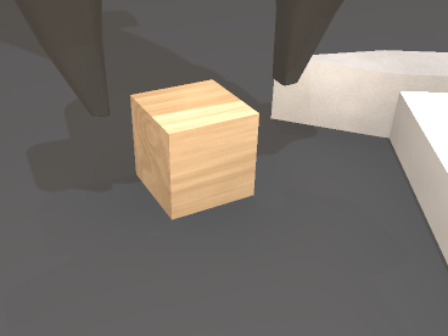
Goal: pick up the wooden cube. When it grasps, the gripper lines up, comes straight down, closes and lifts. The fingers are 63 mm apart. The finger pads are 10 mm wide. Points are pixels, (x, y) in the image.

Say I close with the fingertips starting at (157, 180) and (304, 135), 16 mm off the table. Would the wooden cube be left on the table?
No.
